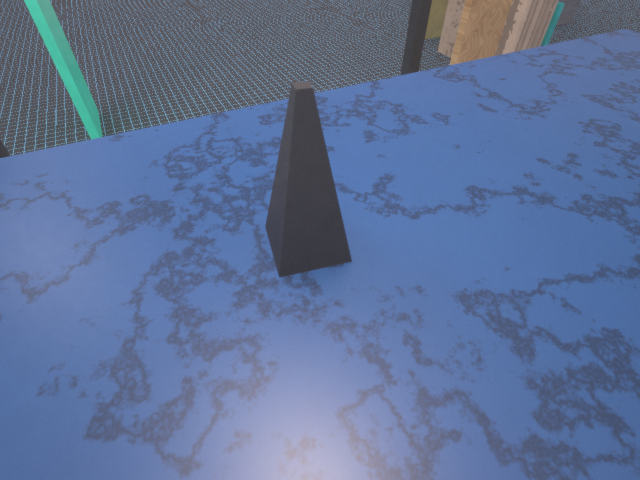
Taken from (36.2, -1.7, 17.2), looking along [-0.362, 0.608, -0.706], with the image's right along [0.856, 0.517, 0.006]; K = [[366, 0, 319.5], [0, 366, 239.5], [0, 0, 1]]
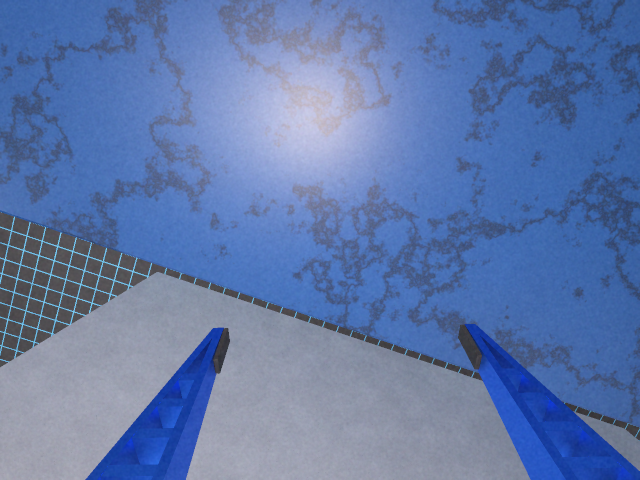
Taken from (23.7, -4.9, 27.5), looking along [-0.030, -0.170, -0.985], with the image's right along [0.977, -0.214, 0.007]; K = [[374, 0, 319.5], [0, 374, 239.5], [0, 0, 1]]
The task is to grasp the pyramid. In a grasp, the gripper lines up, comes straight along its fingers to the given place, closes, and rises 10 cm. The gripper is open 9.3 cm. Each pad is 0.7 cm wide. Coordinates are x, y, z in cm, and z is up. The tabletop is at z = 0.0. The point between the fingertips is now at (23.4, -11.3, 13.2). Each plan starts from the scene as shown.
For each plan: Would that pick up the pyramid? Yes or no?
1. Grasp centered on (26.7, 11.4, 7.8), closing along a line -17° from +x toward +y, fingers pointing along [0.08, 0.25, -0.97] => No
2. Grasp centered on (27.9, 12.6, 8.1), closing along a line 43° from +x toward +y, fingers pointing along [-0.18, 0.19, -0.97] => Yes
